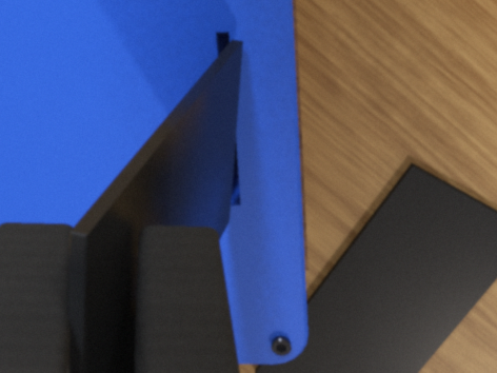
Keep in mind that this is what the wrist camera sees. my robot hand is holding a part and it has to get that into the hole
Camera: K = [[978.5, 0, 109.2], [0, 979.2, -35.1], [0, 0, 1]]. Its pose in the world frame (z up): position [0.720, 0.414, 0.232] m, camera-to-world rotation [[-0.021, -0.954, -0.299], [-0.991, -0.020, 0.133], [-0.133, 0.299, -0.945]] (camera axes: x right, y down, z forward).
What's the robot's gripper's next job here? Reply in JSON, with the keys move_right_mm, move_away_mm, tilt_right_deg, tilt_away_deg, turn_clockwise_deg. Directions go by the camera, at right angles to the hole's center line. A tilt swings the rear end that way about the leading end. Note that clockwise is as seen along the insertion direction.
{"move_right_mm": -0.5, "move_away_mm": -0.4, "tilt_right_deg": 13, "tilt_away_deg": 5, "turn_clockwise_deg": -7}
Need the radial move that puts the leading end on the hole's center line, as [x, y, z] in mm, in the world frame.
[0.4, 0.5, 0.0]
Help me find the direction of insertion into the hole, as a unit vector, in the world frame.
[0.00, 0.00, -1.00]
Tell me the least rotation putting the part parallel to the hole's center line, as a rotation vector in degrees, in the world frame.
[13, -5, 0]
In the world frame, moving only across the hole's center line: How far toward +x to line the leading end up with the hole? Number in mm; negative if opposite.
0.4
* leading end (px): (231, 132)
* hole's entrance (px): (228, 121)
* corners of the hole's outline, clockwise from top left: (215, 32), (229, 31), (240, 205), (228, 205)
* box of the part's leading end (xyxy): [219, 39, 243, 221]
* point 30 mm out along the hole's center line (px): (225, 205)
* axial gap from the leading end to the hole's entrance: 3.5 mm
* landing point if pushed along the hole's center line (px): (231, 123)
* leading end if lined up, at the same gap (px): (228, 129)
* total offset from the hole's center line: 0.7 mm
